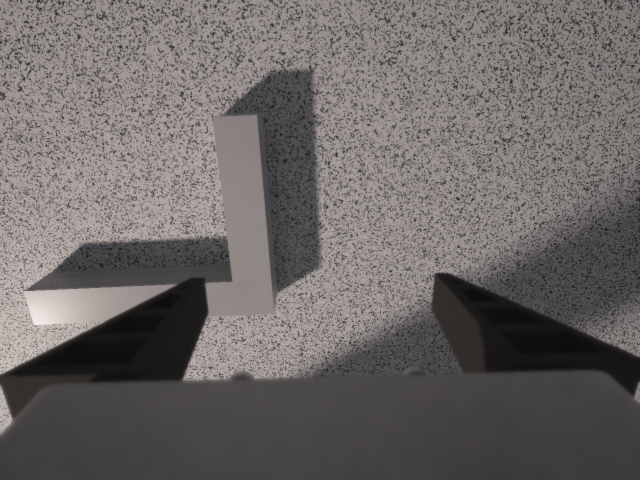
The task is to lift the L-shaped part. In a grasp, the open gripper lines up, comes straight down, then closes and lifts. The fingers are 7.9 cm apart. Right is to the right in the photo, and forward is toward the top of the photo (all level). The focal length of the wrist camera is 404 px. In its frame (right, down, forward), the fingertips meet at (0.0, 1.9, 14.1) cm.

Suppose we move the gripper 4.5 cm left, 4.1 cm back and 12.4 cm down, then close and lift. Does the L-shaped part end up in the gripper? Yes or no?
Yes

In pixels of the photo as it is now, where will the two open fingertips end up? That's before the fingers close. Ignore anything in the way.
(189, 264) and (307, 262)

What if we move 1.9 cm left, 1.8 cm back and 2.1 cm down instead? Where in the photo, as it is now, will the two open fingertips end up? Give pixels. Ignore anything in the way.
(176, 311) and (368, 307)

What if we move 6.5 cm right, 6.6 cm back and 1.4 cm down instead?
(378, 413) and (556, 408)

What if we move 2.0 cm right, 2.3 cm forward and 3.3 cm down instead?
(270, 205) and (463, 202)

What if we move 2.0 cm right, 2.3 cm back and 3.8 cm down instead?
(275, 300) and (447, 296)

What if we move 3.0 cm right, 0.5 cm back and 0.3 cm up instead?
(293, 310) and (519, 305)

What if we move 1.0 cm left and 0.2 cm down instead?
(180, 293) and (404, 288)

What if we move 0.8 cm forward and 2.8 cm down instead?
(221, 246) and (415, 242)

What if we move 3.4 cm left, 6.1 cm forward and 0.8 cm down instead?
(84, 108) and (337, 106)
